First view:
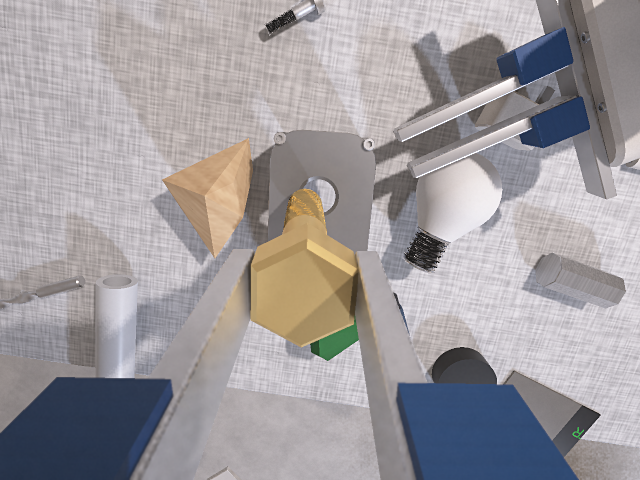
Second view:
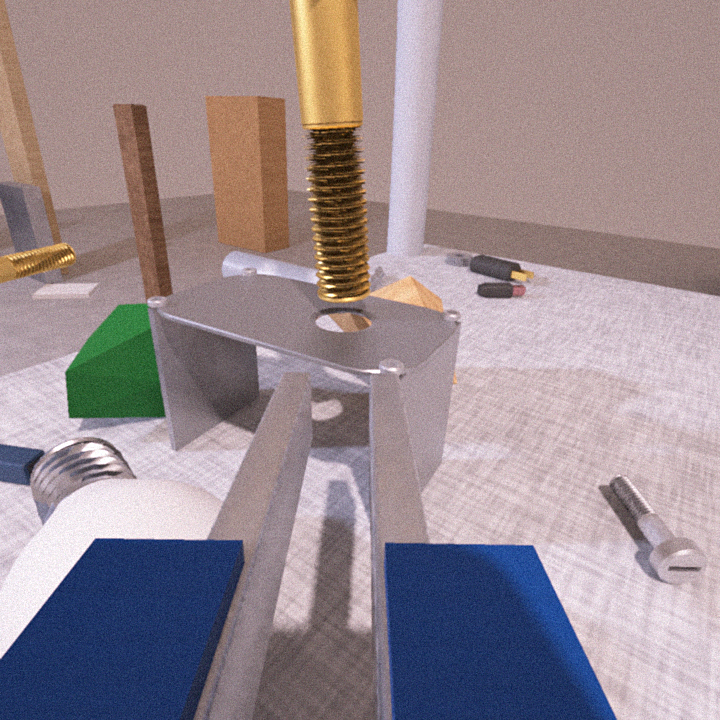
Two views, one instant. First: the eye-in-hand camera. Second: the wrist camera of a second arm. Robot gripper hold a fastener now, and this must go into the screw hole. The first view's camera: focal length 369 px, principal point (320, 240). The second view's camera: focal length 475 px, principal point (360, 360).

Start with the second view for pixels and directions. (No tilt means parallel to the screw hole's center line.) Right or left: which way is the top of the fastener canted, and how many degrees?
Left, 5 degrees
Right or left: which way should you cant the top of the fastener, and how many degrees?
Right, 5 degrees
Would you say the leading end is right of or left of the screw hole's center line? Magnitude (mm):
right, 0.1 mm
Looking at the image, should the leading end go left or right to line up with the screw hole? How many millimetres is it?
left, 0.1 mm
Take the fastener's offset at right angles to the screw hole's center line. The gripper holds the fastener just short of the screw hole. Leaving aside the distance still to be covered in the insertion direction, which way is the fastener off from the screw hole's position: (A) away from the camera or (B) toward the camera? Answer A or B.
A
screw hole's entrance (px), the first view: (318, 196)
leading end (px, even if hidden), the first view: (305, 205)
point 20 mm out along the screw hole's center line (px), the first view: (317, 202)
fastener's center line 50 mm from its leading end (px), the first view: (304, 232)
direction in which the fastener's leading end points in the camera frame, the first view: [-0.04, -0.33, 0.94]
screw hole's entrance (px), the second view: (343, 318)
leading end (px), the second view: (344, 294)
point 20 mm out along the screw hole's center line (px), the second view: (345, 263)
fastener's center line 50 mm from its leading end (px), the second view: (333, 145)
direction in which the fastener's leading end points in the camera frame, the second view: [0.05, 0.89, 0.44]
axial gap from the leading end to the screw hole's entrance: 6.2 mm
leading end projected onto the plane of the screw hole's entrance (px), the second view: (344, 310)
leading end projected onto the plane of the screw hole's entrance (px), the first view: (305, 203)
